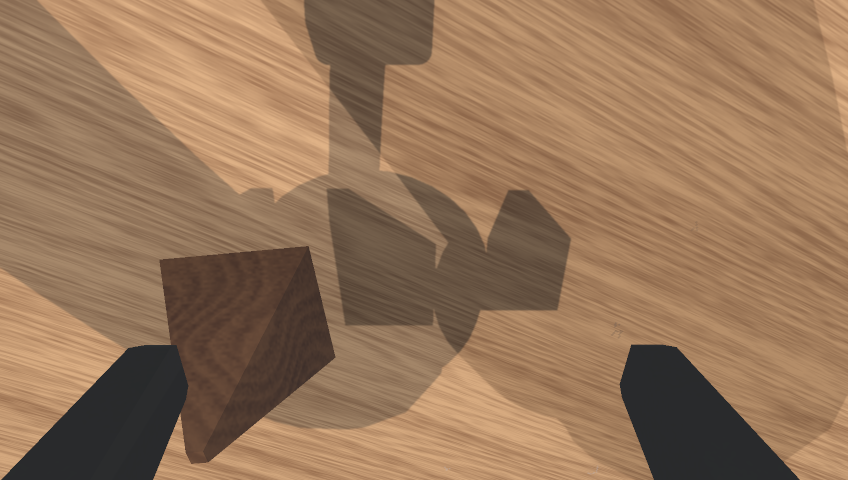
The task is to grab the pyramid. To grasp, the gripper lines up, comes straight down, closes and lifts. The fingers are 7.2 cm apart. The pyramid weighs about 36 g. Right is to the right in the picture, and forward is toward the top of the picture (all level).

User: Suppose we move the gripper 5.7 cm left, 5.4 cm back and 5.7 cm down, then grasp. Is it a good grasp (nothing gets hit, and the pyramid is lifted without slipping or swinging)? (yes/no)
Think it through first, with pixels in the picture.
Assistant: Open fingertips: [99, 363] and [341, 362]
Their height above the table: 3.5 cm
Way in: clear.
The fingers overlap it by 2.4 cm from their tips.
Width at the pads: 2.4 cm
Once gripped, the pads press on it about 20° from head-on.
Weight: about 36 g
Center of mass: [240, 343], 0.8 cm horizontally from the middle of where it's gripped
The pads can hold that.
Answer: yes
